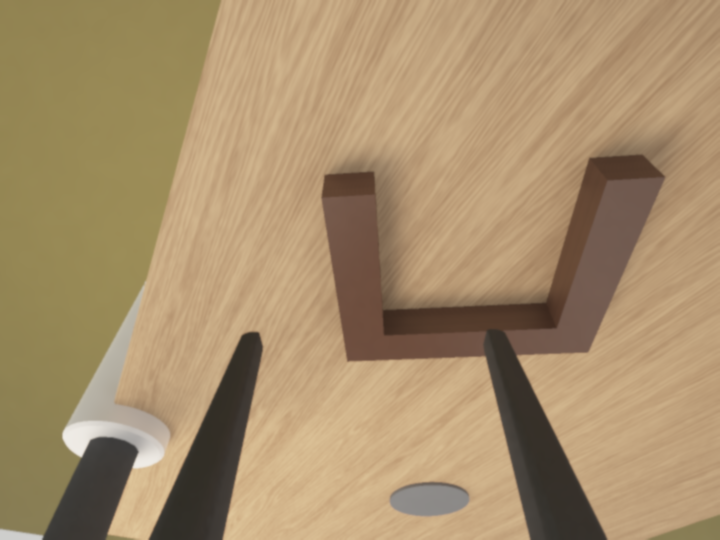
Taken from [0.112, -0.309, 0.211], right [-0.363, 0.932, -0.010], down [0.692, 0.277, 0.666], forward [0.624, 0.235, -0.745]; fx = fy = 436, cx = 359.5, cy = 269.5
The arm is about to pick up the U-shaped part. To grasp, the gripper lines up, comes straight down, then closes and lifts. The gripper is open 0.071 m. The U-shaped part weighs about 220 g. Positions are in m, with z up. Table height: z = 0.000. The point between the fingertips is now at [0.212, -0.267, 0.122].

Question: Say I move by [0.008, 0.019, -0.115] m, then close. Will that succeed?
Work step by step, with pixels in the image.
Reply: Open fingertips: [330, 188] and [463, 186]
Their height above the table: 0.007 m
Way in: a finger hits the U-shaped part at [323, 211].
Answer: No

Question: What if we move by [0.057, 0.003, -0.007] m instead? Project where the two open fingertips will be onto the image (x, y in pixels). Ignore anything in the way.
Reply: [240, 409] and [411, 408]

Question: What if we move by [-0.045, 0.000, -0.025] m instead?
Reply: [310, 184] and [551, 180]

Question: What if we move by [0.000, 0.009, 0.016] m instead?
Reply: [280, 390] and [522, 389]
